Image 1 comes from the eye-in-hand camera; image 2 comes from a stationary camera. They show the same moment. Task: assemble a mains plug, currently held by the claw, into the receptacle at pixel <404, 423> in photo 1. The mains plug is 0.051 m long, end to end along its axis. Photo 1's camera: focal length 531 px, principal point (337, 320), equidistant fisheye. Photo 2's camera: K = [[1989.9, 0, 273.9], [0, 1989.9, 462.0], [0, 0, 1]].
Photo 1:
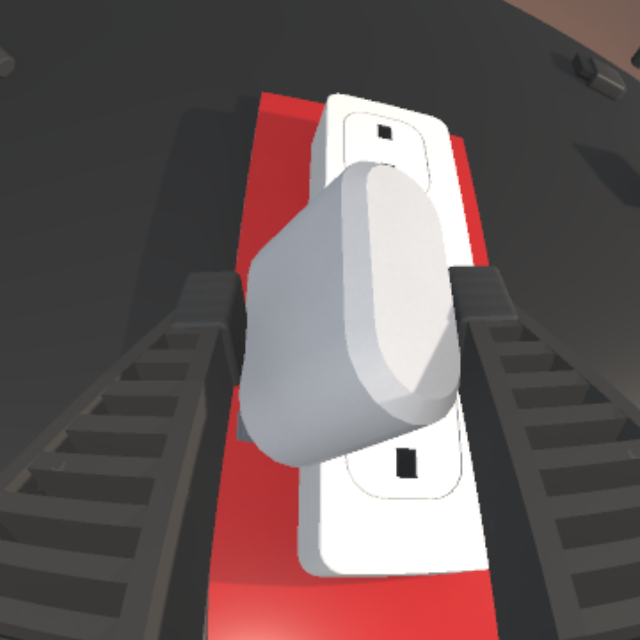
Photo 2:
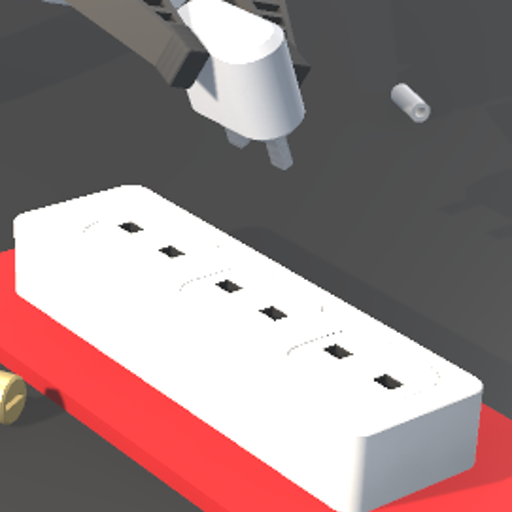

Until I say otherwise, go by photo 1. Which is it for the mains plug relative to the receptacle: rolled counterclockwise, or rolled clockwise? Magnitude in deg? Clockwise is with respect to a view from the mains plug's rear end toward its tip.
Counterclockwise, 1 deg
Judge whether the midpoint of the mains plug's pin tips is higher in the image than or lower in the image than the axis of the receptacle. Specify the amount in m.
0.000 m
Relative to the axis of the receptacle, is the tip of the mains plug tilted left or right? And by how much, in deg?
Left, 21 deg
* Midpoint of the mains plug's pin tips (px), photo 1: (247, 378)
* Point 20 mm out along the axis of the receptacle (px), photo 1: (437, 397)
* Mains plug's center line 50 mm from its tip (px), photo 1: (408, 272)
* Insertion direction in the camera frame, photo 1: [-0.27, 0.47, 0.84]
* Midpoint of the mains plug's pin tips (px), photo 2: (261, 154)
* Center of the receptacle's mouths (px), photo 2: (150, 239)
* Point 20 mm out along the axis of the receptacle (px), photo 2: (151, 181)
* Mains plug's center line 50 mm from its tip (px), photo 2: (223, 26)
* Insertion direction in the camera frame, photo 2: [-0.04, 0.85, 0.52]
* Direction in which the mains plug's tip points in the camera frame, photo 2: [0.23, 0.69, 0.69]
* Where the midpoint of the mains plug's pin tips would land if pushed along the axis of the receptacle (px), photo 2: (259, 207)
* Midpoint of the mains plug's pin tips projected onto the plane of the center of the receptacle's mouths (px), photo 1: (237, 407)
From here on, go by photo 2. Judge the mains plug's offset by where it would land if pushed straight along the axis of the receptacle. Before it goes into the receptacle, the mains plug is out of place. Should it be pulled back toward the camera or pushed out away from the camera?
Pulled back
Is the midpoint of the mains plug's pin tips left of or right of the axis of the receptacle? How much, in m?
Right, 0.035 m
